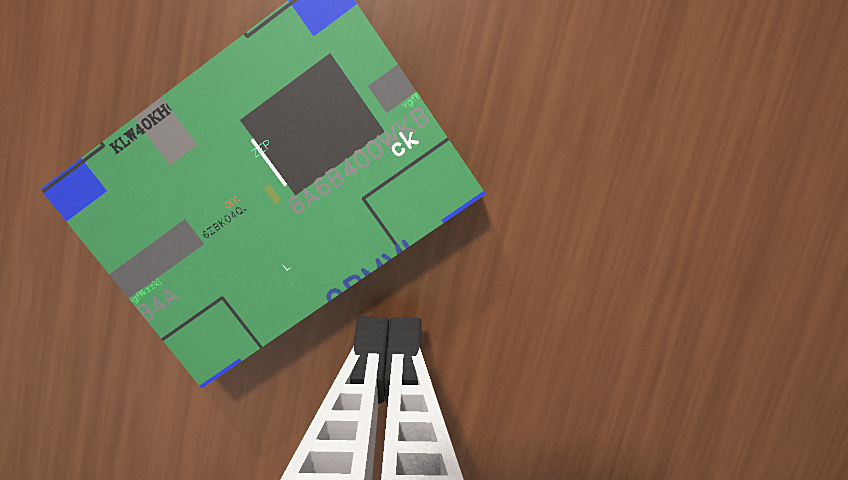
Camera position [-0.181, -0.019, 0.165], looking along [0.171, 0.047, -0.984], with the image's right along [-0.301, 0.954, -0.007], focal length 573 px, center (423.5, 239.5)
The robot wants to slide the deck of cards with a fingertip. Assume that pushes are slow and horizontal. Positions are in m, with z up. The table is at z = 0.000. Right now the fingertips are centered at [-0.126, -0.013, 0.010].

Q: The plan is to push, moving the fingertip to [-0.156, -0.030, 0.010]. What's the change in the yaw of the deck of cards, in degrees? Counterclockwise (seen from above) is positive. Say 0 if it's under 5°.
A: 17

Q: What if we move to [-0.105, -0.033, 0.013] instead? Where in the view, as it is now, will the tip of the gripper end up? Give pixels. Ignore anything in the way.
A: [299, 377]

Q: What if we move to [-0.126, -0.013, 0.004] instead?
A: [391, 322]
